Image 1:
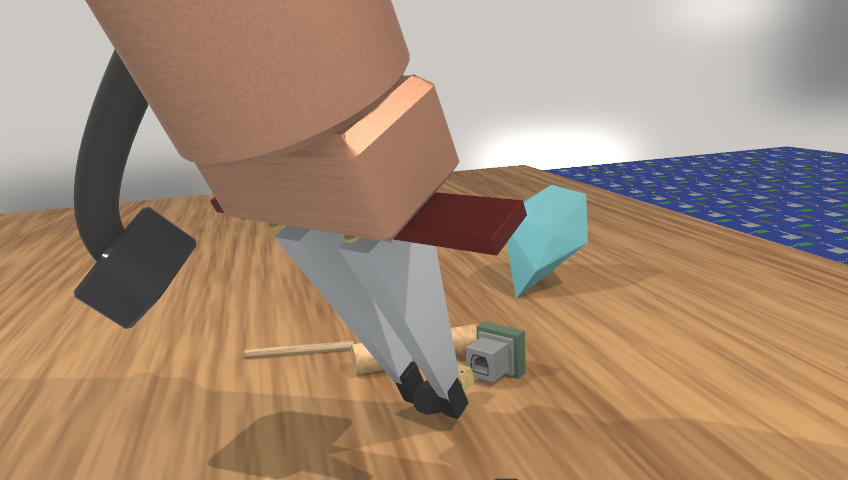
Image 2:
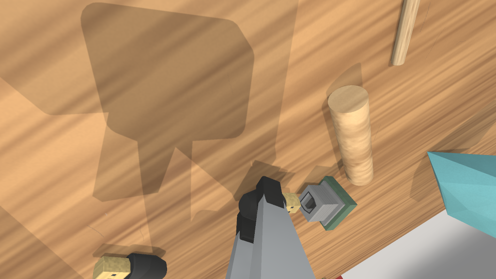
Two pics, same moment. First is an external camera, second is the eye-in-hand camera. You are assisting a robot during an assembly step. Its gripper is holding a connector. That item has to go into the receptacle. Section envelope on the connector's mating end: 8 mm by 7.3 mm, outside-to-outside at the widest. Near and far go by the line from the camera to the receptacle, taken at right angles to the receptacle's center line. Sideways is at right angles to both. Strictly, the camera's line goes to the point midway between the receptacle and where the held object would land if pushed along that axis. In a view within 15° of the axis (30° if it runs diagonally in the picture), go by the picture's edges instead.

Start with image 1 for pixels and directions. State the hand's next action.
It's lined up and straight, so guide it straight in.
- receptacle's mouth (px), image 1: (479, 364)
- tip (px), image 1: (466, 373)
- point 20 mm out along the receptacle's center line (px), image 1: (453, 382)
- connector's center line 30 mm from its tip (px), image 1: (424, 402)
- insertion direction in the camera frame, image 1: [0.61, -0.23, 0.75]
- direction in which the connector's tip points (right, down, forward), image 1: [0.61, -0.23, 0.76]
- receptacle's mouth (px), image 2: (308, 203)
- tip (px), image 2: (294, 203)
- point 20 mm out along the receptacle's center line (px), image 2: (280, 204)
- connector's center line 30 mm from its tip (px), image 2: (246, 205)
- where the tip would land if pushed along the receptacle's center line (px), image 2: (308, 203)
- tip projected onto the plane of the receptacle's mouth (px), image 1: (479, 364)

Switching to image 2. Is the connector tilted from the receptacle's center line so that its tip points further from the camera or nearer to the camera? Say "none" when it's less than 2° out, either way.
none

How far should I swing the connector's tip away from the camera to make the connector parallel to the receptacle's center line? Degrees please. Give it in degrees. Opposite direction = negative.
0
